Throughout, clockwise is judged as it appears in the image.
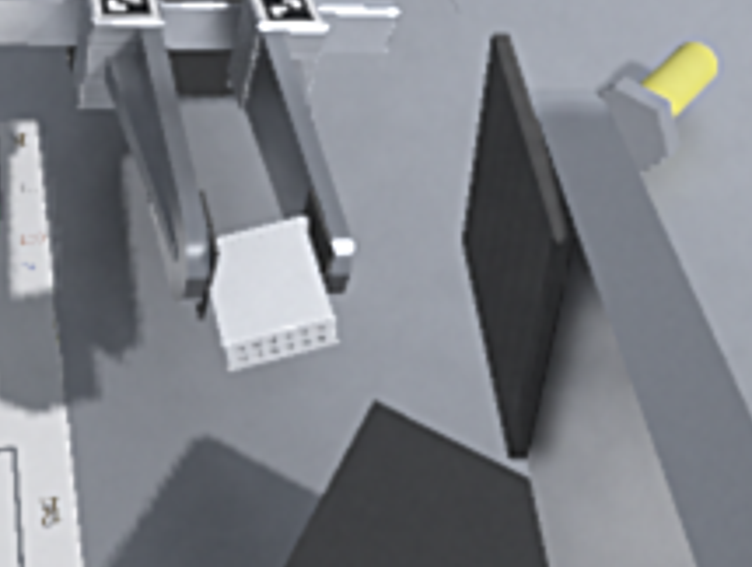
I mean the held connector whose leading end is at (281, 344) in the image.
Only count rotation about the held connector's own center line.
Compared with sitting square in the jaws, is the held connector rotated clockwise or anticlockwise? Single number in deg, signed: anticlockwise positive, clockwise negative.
19

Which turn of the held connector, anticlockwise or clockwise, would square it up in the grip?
clockwise
